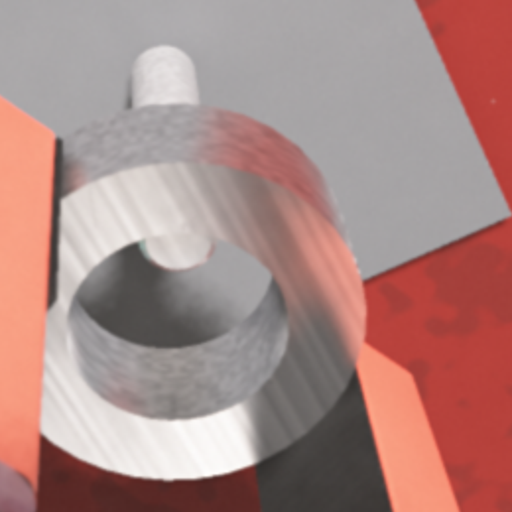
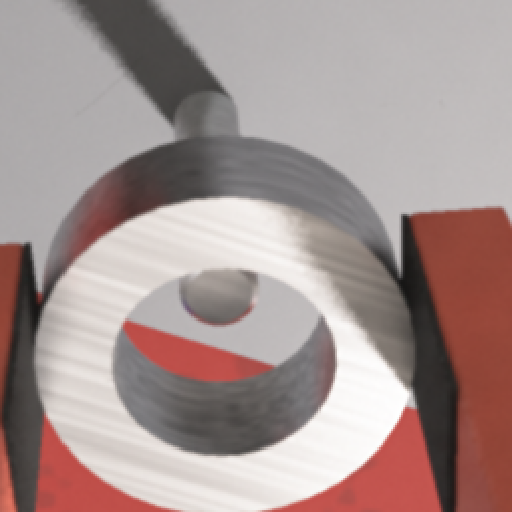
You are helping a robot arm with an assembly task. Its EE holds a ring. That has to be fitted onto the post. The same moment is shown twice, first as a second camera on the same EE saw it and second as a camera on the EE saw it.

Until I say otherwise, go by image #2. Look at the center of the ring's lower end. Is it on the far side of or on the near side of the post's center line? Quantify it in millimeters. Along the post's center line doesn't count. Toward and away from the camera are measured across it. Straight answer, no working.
Near side, 1 mm

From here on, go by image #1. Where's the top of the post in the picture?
(178, 240)

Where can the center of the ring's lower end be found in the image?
(170, 262)

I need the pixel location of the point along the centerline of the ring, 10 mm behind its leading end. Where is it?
(176, 320)

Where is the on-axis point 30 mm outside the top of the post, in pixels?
(196, 432)

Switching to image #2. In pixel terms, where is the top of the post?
(219, 295)

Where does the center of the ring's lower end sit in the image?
(219, 294)

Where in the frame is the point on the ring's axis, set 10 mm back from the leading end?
(223, 354)

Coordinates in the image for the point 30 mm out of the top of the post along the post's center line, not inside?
(234, 497)

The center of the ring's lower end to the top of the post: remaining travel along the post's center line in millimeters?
2 mm

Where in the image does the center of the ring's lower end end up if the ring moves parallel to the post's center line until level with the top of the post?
(218, 282)

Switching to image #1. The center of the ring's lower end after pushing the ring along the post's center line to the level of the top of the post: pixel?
(169, 250)
